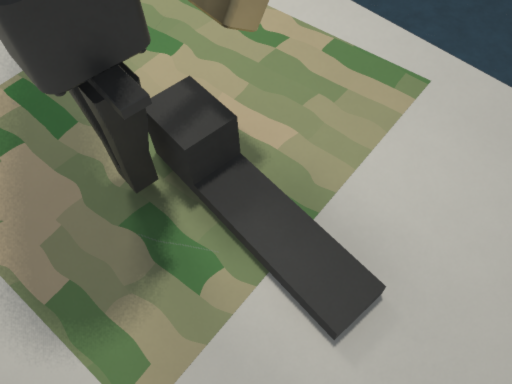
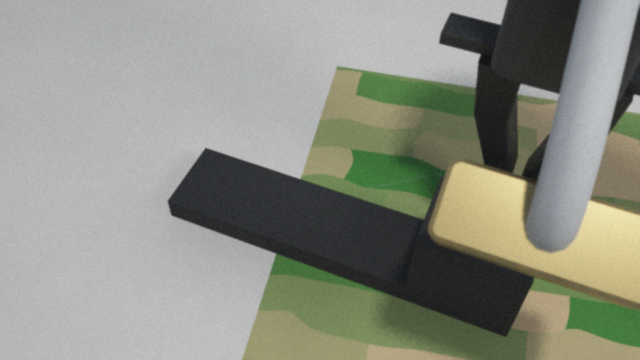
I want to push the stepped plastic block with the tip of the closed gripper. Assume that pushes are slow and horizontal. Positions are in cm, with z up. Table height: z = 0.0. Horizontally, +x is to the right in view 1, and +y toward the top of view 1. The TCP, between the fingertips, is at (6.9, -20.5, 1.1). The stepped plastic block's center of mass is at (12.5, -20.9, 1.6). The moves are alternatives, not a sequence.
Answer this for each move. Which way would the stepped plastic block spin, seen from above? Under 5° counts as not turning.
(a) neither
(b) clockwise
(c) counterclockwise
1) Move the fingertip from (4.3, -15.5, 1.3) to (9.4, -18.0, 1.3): a
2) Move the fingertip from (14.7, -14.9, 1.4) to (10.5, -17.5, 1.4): c
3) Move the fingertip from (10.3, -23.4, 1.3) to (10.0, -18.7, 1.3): b
